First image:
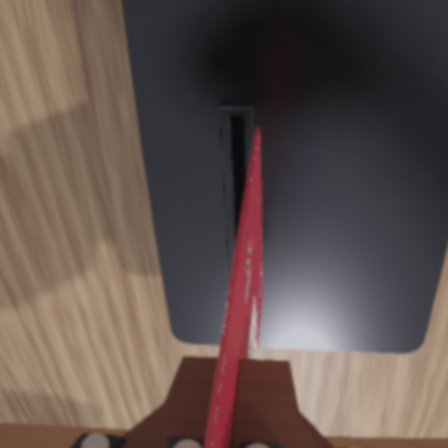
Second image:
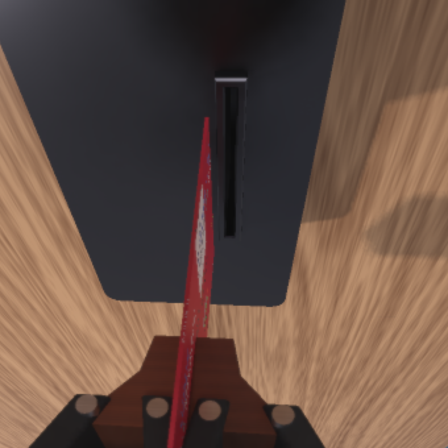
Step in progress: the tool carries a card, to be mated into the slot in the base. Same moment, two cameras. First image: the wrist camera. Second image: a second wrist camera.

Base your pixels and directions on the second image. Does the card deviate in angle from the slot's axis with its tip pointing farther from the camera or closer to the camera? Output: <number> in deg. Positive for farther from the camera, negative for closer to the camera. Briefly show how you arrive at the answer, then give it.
If it were straight, the card would be seen about 44° from end-on
It's seen about 44° from end-on
Its tail end leans 44 - 44 = 0°
Answer: 0
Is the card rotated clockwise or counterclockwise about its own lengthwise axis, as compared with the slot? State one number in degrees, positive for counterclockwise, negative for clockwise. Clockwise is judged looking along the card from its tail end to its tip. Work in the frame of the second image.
0
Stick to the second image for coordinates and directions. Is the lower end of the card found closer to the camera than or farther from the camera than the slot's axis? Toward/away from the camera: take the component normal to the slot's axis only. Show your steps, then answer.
The second image: tip at [210, 196], slot at [230, 176]
The first image: tip at [259, 221], slot at [240, 212]
Let g be the gap along the axis, d the offset away from the second image's camera, and s the offset to the right in the second image
s ≈ -5.6 mm
In the second image it looks 6.2 mm out along the axis: 0.67 g + 0.74 d + 0.02 s = 6.2
In the first image it looks 1.4 mm out along the axis: 0.58 g - 0.81 d + 0.08 s = 1.4
Solving: g = 6.7 mm, d = 2.5 mm
Answer: Farther
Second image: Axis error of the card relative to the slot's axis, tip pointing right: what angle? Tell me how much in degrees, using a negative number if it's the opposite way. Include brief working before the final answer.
Tip at [210, 196]
30 mm back along its center line: [202, 275]
If it were straight, that would be at [202, 275]
The difference has a component of 0.0 px right
At about 3.6 px/mm, that's 0.0 / 3.6 = 0.0 mm
Its tail end leans asin(0.0 / 30) = 0° that way
Answer: 0
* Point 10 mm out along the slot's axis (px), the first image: [236, 234]
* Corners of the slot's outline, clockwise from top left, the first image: [229, 117], [242, 117], [248, 290], [238, 289]
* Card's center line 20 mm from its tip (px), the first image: [253, 271]
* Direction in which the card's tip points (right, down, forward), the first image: [0.08, -0.76, 0.65]
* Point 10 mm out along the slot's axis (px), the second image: [228, 199]
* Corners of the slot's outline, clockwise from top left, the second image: [224, 89], [236, 89], [233, 237], [225, 236]
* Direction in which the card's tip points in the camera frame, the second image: [0.07, -0.88, 0.47]
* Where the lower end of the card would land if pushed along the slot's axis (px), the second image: [211, 180]
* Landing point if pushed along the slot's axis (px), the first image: [261, 206]
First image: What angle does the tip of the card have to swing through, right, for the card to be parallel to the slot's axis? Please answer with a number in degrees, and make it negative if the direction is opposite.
0
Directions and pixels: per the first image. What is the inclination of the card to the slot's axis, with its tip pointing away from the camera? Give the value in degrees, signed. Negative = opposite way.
0
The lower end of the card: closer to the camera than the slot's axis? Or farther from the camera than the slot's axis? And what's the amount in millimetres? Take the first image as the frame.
2.9 mm closer
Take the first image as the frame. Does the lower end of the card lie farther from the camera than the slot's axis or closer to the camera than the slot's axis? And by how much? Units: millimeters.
2.9 mm closer
